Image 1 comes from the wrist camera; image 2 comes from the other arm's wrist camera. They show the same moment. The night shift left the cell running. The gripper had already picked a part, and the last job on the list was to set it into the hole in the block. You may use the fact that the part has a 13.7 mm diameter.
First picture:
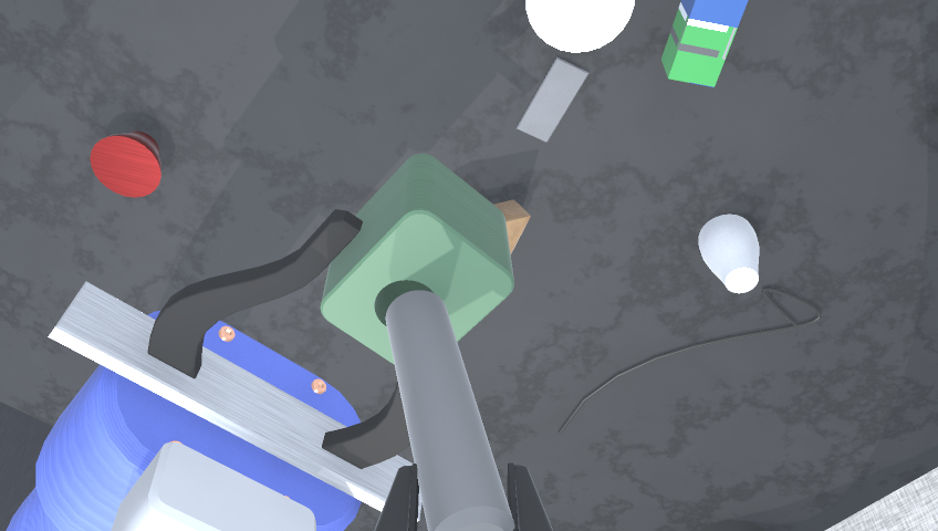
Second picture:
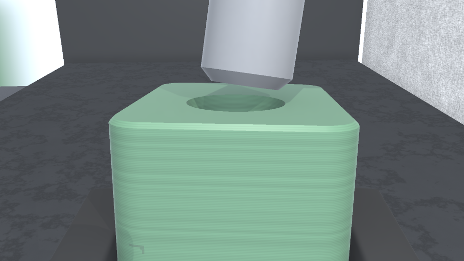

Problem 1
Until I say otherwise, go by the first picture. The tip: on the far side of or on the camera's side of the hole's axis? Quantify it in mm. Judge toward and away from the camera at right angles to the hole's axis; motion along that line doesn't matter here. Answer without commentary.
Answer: 0.5 mm to the camera's side

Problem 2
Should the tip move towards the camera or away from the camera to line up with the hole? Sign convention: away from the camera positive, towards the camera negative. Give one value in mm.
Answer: 0.5

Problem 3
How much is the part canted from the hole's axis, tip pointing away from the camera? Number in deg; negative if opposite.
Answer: 1

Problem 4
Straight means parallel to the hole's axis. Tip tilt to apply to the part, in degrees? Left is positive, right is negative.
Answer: -10°

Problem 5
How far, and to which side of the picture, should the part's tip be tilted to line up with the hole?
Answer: 10° to the right

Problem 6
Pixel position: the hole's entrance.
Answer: (406, 307)

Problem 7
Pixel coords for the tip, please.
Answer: (415, 311)

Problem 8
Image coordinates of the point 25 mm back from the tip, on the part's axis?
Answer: (433, 383)

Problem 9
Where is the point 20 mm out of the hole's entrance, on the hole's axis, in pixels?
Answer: (403, 363)

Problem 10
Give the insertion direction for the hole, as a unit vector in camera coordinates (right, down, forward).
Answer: [-0.02, -0.53, 0.85]

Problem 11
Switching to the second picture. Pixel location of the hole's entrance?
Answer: (235, 102)

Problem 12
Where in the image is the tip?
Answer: (244, 85)

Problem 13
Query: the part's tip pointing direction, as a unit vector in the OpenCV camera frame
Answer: [-0.14, 0.98, 0.14]

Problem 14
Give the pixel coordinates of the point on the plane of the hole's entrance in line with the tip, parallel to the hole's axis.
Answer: (244, 100)

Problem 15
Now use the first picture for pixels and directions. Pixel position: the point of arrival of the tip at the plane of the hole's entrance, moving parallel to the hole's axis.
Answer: (415, 305)

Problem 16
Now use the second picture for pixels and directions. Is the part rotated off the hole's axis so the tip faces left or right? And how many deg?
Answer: 7 degrees left

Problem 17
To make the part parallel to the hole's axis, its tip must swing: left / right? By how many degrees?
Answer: 7 degrees right
